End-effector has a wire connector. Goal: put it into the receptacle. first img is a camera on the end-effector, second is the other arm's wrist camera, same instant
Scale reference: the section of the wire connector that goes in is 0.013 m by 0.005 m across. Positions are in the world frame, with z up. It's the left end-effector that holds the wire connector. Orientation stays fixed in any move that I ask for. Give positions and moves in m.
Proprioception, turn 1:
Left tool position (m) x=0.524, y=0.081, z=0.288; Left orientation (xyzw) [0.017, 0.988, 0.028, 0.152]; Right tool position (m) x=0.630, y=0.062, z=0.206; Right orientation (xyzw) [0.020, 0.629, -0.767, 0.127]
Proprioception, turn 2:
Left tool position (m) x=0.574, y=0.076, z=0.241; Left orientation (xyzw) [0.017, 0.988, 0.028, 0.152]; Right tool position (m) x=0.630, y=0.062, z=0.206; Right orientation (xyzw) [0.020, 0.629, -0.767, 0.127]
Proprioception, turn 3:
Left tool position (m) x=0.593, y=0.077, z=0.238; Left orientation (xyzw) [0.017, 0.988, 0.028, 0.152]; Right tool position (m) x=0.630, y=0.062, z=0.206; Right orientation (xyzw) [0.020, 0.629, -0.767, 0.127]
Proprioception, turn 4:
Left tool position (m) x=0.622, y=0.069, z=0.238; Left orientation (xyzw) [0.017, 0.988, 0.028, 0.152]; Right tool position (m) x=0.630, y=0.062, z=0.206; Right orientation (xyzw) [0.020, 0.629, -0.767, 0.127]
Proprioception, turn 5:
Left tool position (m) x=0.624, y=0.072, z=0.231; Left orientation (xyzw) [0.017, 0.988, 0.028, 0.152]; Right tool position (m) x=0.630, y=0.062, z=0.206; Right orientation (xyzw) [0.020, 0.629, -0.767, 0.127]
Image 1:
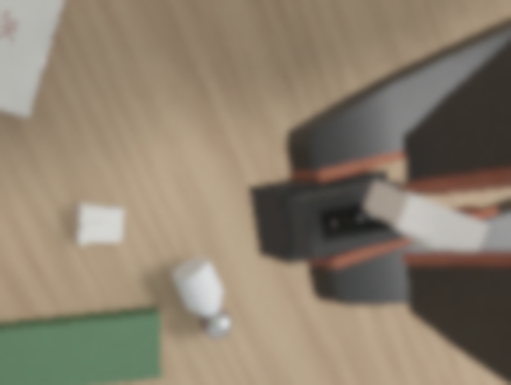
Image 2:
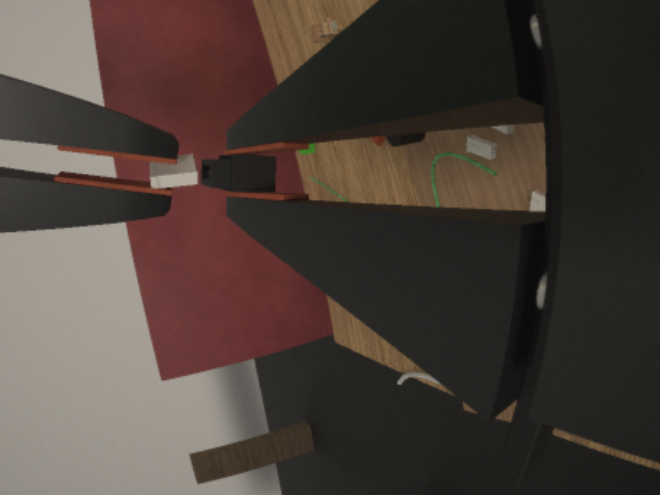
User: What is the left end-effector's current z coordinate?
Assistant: 0.231
